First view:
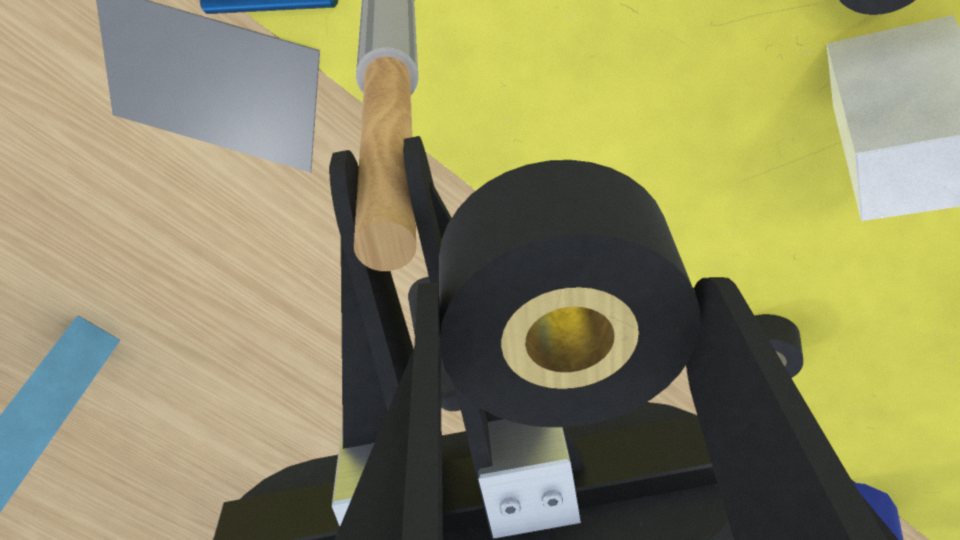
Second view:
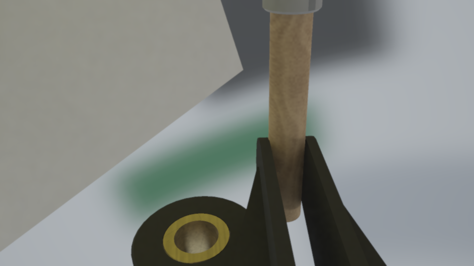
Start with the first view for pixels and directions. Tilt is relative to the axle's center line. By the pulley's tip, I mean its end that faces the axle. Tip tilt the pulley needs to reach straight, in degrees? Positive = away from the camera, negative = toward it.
-2°
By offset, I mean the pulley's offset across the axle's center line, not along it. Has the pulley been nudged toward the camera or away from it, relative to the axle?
Away from it
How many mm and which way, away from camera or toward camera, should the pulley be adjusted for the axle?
4.7 mm toward the camera.
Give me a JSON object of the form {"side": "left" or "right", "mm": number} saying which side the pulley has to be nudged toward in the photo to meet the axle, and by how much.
{"side": "left", "mm": 25.8}
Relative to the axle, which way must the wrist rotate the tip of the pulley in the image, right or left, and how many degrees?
Left, 2 degrees
